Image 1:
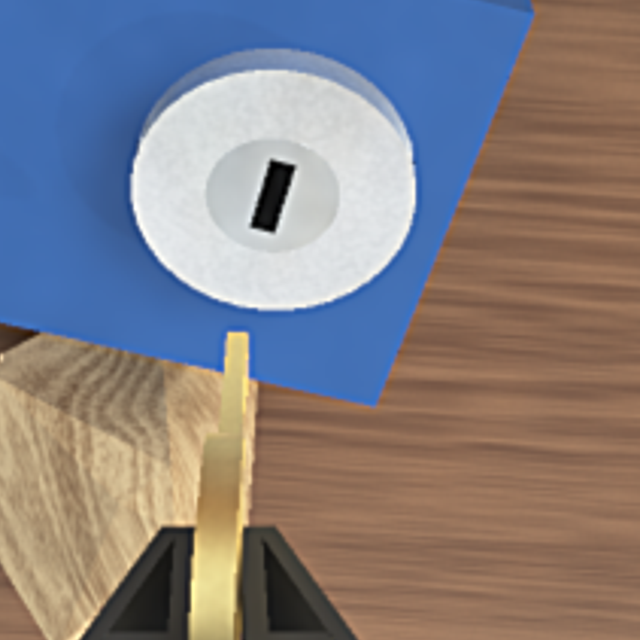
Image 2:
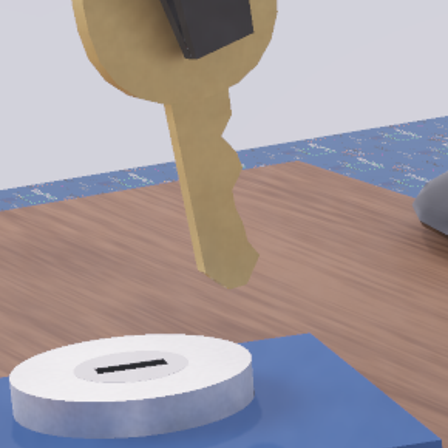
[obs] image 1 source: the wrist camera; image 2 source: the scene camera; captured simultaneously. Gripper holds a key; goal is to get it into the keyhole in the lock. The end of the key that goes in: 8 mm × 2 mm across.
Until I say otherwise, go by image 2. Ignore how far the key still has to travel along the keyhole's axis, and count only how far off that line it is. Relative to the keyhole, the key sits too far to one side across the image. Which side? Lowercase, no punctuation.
right

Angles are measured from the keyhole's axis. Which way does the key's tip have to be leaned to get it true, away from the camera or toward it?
Toward

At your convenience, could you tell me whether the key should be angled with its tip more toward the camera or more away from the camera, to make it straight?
Toward

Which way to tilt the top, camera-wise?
Away from the camera.

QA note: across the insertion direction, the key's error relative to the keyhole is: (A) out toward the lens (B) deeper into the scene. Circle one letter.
B

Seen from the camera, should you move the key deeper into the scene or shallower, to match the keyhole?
Shallower

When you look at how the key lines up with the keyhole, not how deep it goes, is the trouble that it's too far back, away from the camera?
Yes

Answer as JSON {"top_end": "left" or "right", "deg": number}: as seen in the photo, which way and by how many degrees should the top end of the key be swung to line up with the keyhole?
{"top_end": "right", "deg": 6}

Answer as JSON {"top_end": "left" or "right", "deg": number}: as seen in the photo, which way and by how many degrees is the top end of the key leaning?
{"top_end": "left", "deg": 6}
